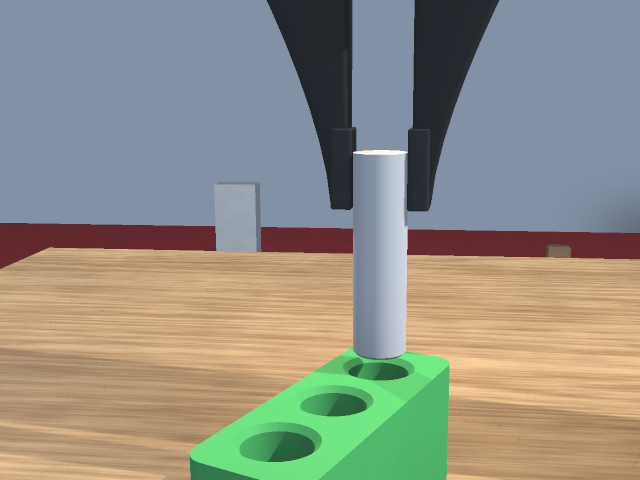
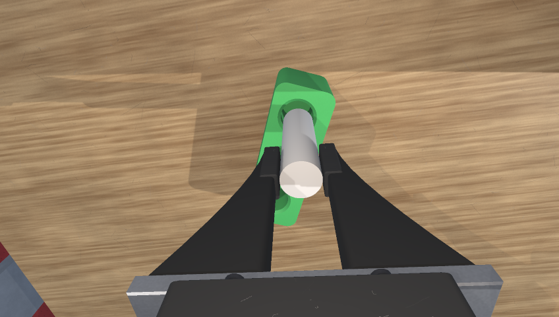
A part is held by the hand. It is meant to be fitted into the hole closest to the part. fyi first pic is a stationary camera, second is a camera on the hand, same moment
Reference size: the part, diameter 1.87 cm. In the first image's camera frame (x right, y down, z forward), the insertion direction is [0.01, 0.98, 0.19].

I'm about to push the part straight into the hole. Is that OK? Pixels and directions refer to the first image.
Yes. It's lined up and straight, so slide it straight in.
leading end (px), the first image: [379, 352]
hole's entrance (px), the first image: [378, 367]
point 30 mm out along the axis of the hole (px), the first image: [379, 286]
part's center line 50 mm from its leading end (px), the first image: [380, 212]
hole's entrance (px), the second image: [297, 117]
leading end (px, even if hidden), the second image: [297, 122]
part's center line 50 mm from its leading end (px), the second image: [299, 158]
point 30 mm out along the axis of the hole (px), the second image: [298, 135]
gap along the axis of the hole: 6.0 mm
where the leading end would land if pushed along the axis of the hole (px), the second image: [297, 118]
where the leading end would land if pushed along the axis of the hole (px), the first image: [379, 368]
